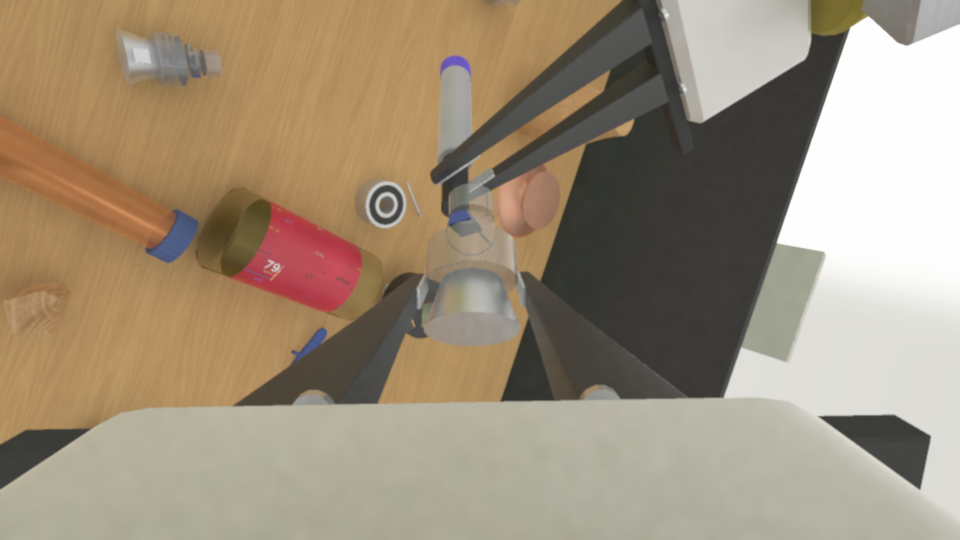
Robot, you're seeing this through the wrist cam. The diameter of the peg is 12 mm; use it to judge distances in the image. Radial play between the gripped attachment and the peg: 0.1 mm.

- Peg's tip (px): (455, 210)
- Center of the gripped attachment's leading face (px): (471, 197)
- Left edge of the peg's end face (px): (442, 210)
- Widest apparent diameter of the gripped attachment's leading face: 44 px
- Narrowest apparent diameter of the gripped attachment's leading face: 27 px
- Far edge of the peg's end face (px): (455, 219)
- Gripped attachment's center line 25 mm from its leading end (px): (471, 255)
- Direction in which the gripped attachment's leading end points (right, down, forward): [-0.01, -0.88, 0.47]
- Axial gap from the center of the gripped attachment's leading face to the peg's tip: 13.2 mm
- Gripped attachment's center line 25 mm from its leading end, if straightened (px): (472, 249)
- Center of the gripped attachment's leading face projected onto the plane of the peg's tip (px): (470, 172)
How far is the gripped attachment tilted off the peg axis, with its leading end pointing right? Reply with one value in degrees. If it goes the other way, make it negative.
+1
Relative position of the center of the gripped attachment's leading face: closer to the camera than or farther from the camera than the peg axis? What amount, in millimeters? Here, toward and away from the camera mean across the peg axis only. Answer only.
21.4 mm closer
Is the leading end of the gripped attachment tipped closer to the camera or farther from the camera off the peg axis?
Closer
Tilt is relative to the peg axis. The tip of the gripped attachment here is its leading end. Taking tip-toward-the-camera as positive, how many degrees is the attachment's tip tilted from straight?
8 degrees
